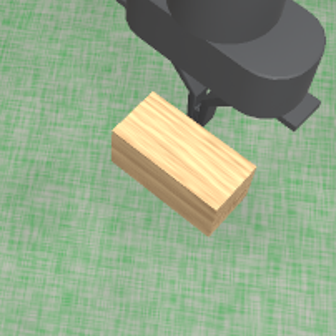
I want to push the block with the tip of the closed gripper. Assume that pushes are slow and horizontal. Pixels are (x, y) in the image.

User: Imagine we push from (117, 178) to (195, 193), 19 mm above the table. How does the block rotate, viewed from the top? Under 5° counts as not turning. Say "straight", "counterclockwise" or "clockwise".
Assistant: counterclockwise
